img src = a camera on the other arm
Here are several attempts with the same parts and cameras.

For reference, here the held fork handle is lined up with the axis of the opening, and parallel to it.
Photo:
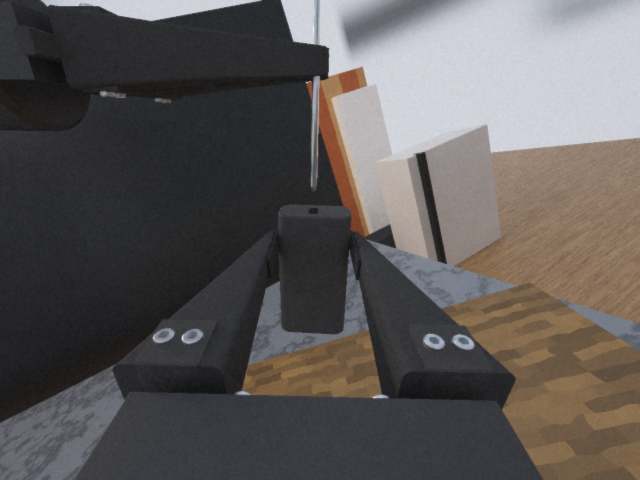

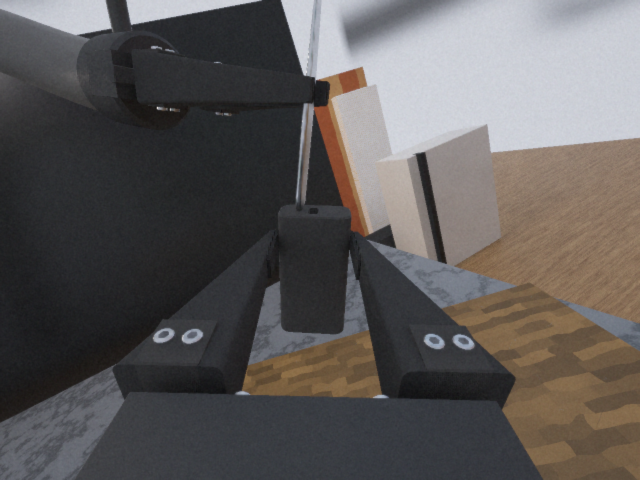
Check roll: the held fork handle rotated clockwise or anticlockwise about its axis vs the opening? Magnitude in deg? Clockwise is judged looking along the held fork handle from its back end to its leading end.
15 deg clockwise
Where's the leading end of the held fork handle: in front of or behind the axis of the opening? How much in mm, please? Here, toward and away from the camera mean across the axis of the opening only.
0.8 mm behind
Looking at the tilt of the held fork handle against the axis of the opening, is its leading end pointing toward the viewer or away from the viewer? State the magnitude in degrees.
0 deg
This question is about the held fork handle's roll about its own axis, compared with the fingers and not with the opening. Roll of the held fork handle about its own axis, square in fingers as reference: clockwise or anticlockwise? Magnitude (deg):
17 deg anticlockwise
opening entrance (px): [313, 210]
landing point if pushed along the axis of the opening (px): [299, 210]

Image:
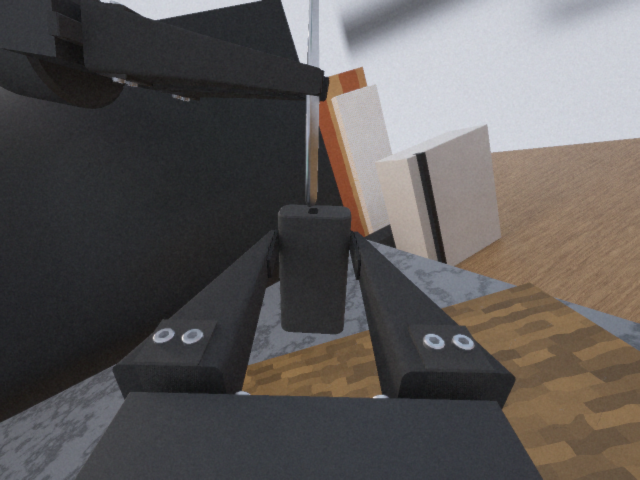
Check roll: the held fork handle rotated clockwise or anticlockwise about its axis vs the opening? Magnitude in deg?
27 deg clockwise
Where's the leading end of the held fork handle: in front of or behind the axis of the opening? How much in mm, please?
2.1 mm behind
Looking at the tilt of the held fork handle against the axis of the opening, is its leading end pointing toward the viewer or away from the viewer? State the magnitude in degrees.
0 deg
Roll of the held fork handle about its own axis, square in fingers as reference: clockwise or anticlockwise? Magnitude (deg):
17 deg clockwise
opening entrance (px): [313, 210]
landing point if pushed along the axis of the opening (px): [311, 209]

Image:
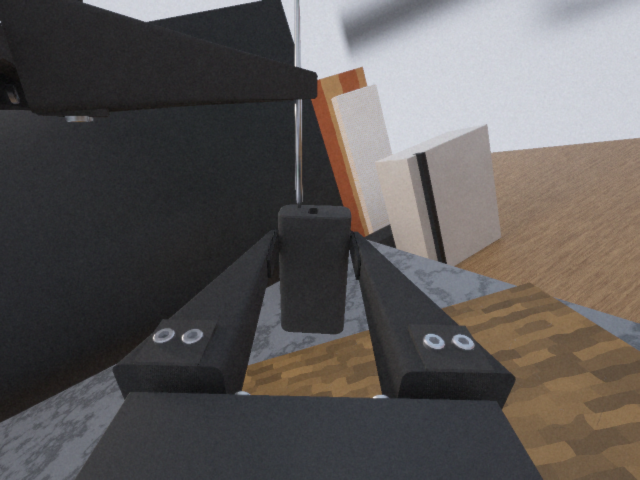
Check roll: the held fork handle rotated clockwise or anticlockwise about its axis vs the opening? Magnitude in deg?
9 deg anticlockwise
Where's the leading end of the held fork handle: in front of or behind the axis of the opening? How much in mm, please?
0.9 mm behind
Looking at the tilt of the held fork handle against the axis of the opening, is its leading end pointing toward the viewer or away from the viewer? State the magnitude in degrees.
0 deg
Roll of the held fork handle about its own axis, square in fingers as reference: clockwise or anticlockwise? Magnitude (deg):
27 deg clockwise
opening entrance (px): [313, 210]
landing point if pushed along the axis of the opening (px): [299, 210]

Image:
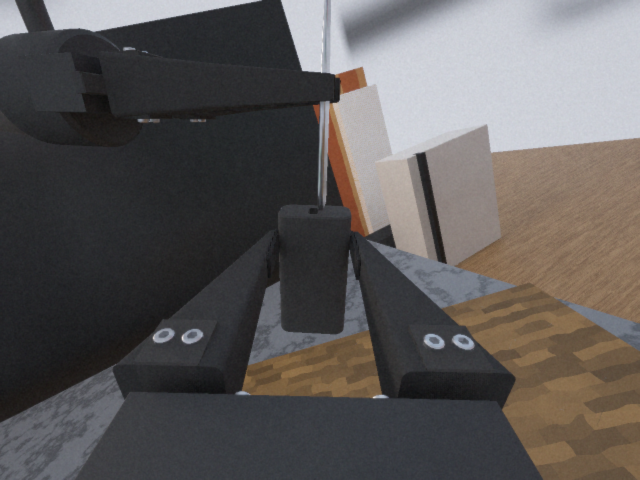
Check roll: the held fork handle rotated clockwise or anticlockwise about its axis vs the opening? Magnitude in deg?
13 deg clockwise
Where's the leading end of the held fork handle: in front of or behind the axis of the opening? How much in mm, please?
0.1 mm in front
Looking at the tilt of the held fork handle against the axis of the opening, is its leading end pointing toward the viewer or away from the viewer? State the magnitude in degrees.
0 deg
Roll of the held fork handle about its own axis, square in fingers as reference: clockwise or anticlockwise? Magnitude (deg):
0 deg
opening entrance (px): [313, 210]
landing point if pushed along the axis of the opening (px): [321, 211]

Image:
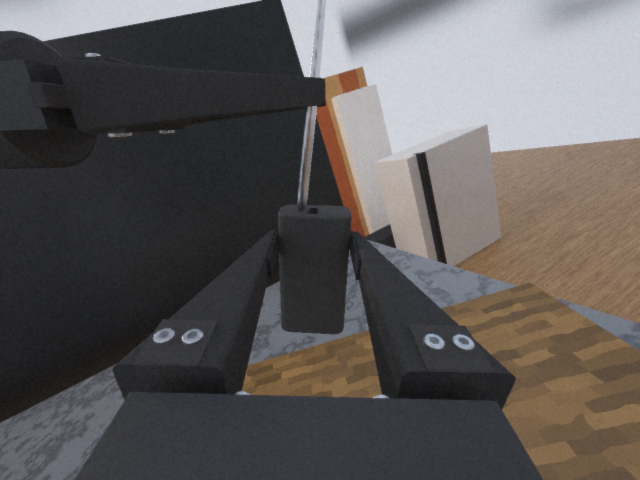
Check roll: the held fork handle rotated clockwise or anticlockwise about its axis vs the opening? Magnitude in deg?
15 deg clockwise
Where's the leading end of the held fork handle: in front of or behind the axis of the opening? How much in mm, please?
0.1 mm behind
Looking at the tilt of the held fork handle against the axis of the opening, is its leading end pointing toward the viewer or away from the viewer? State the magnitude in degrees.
0 deg
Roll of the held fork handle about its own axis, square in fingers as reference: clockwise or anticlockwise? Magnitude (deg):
15 deg clockwise
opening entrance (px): [313, 210]
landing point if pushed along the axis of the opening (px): [301, 210]

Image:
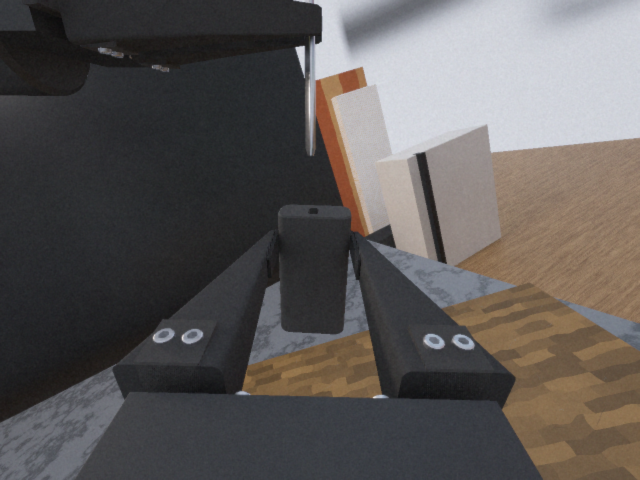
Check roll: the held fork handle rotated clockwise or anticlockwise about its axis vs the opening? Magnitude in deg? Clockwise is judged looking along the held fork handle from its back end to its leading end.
21 deg anticlockwise
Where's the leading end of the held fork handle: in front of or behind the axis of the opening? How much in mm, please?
4.1 mm behind
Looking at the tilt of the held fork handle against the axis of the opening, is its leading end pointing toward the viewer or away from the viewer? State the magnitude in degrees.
7 deg toward
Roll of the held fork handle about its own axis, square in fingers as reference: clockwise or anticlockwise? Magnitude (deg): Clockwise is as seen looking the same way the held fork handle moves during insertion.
22 deg anticlockwise
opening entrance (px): [313, 210]
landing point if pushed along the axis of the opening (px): [309, 208]

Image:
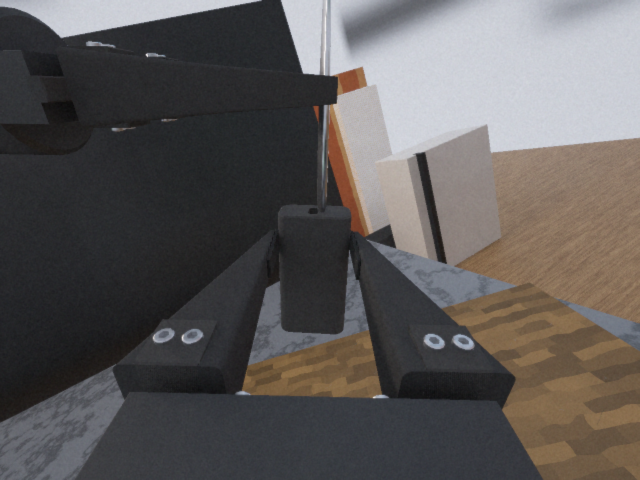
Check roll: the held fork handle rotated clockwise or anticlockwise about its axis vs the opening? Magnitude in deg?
19 deg anticlockwise
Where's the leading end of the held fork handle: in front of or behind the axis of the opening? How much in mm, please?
0.3 mm in front
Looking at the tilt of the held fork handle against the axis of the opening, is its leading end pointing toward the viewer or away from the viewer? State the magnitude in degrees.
5 deg away
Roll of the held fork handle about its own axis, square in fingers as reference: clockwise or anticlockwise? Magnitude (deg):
19 deg anticlockwise
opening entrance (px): [313, 210]
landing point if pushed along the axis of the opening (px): [321, 211]
